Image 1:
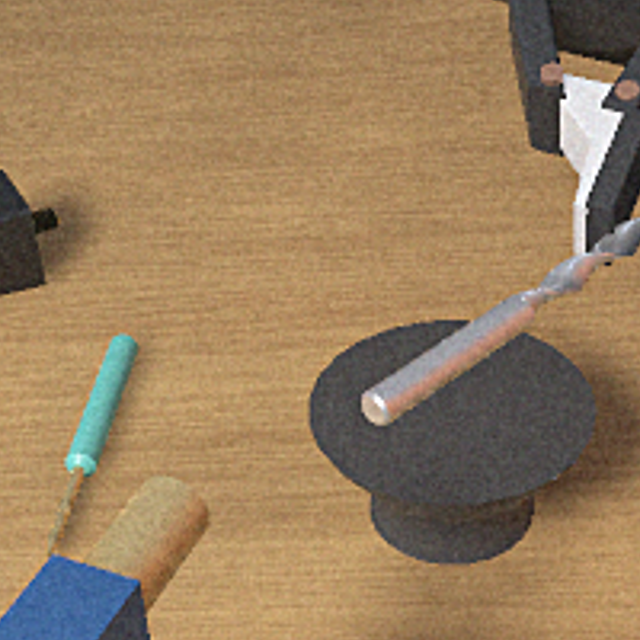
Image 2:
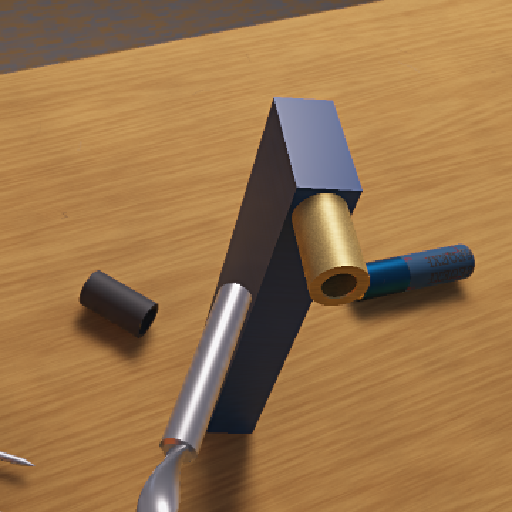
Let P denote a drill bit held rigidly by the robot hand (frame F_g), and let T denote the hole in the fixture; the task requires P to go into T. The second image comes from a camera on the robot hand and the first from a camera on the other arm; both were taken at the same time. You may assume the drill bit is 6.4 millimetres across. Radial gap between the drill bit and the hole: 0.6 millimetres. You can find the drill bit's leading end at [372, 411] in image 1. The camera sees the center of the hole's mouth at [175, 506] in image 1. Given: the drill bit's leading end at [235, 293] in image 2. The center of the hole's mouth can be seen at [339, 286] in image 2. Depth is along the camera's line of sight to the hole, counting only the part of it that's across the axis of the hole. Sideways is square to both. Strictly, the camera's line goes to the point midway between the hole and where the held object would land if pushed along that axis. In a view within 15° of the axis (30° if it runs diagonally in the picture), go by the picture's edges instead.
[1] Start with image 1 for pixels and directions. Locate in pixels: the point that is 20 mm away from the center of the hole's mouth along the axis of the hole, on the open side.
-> [230, 432]

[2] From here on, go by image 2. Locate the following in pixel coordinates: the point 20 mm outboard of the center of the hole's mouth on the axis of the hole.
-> [359, 358]

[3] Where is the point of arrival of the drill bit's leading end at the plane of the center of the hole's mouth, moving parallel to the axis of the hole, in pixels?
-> [224, 228]

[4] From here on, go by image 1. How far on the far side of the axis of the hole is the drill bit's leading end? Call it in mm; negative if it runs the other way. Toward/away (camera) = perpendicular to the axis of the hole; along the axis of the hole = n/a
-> -28

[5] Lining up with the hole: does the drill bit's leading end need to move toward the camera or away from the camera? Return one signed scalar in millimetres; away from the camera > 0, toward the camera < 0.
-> 28

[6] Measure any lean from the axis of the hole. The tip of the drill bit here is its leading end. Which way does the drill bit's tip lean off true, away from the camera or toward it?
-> Away

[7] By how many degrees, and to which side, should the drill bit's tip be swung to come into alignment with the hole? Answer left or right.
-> 19 degrees, right

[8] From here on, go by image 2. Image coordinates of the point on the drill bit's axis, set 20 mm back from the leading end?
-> [207, 371]

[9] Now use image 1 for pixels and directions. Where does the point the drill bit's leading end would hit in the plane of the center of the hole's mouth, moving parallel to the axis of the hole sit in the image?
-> [328, 479]

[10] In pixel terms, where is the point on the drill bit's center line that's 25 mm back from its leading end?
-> [474, 342]

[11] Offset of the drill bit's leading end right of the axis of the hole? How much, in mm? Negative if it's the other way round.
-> 18

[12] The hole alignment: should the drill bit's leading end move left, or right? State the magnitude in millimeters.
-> 18 mm left

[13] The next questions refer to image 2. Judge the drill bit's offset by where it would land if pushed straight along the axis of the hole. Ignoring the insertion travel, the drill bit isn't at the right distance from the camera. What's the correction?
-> Move it farther from the camera.

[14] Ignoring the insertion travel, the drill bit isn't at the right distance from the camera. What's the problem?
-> It's too close to the camera.
